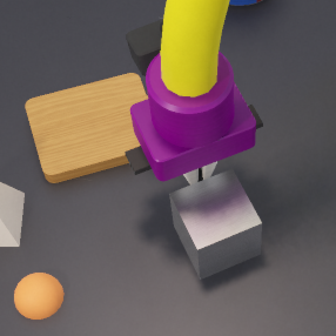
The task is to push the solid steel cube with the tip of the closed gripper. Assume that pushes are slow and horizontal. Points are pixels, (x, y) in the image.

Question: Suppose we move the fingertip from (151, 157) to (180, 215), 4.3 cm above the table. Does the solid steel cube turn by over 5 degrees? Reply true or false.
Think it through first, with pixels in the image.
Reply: In the image, it goes mostly down.
The center of mass is at (216, 224). Projected to the push's height, it's at (215, 216).
The push's line passes left of the center of mass.
Pushing down, left of the center of mass, turns it counterclockwise.
Answer: true
